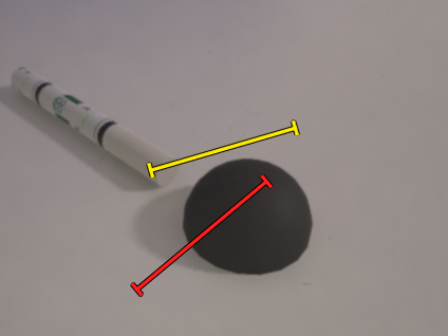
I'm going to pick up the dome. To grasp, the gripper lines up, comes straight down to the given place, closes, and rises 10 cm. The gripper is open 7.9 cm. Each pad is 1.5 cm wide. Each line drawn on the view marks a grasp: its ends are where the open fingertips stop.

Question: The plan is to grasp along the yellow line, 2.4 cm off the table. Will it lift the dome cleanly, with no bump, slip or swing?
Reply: No.
